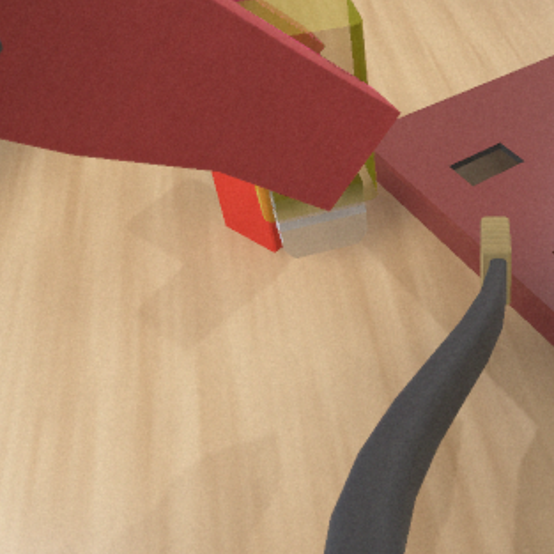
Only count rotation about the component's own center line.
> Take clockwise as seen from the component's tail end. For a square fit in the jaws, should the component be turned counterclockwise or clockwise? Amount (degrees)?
14° counterclockwise
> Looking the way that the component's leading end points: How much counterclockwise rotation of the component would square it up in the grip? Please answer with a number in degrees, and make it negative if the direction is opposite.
14
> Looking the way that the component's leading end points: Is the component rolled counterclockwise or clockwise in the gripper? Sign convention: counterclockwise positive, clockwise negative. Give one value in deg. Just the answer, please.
-14
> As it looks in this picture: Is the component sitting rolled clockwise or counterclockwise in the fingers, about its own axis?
Clockwise
